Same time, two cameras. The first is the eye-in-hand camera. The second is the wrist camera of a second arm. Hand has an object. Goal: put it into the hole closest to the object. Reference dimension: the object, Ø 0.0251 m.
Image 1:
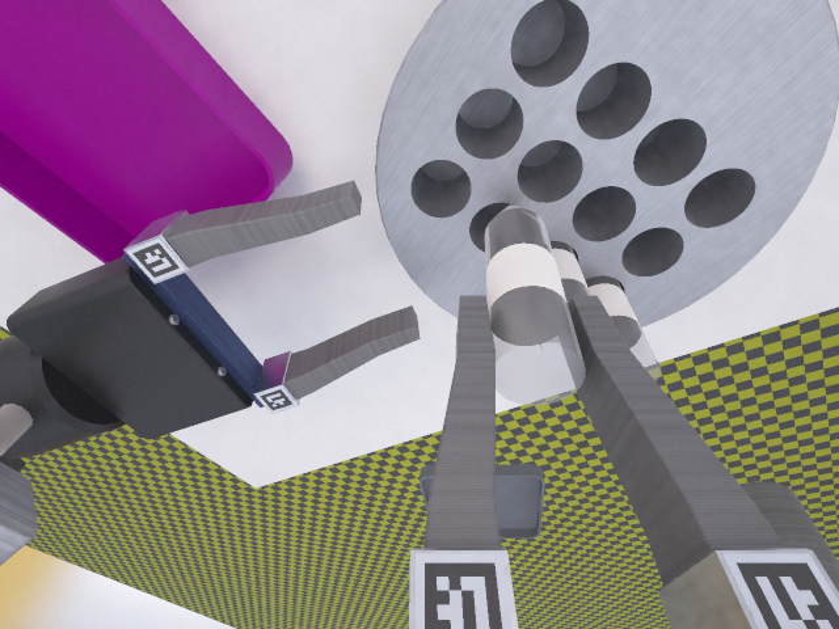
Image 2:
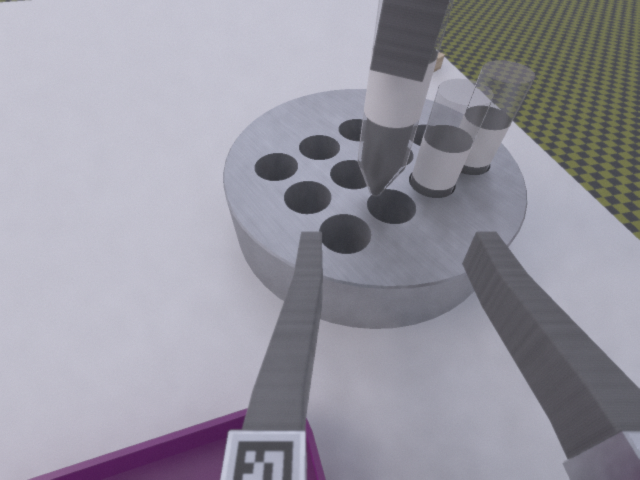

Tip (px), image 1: [511, 211]
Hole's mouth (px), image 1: [498, 229]
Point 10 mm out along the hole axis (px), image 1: [499, 240]
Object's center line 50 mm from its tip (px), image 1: [521, 273]
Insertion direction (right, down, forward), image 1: [0.08, -0.63, 0.77]
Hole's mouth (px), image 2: [391, 205]
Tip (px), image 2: [375, 192]
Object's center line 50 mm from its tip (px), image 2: [392, 111]
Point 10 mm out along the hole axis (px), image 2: [394, 192]
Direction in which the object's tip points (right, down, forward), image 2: [0.00, 0.60, 0.80]
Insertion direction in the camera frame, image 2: [0.00, 0.61, 0.79]
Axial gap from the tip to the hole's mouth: 2.8 mm
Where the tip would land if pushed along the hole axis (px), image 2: [374, 196]
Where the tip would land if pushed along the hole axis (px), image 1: [510, 208]

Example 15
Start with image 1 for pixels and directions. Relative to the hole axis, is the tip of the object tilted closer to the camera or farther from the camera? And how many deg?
0°

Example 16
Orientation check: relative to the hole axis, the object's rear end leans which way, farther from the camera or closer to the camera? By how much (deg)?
0°

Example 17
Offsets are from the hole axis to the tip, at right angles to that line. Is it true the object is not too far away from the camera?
Yes

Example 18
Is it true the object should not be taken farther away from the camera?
No

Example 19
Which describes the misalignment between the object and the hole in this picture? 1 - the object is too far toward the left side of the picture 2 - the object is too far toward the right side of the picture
2

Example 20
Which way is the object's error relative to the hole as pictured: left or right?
Right

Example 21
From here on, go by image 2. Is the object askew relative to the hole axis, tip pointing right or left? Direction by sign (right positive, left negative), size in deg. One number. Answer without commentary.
0
